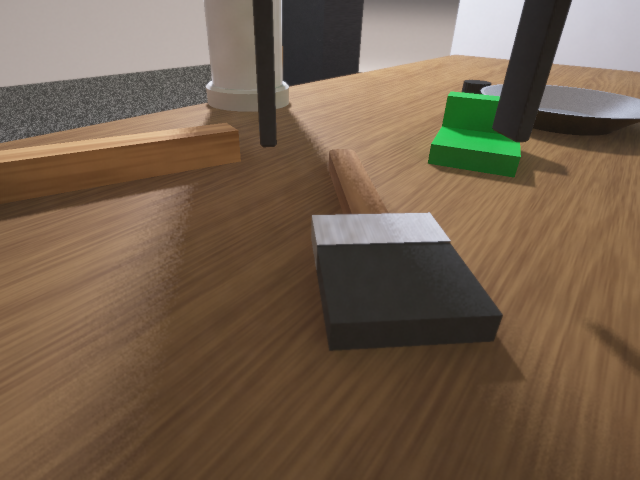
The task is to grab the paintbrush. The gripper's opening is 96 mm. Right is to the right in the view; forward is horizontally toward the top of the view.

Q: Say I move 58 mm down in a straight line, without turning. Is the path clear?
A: No.
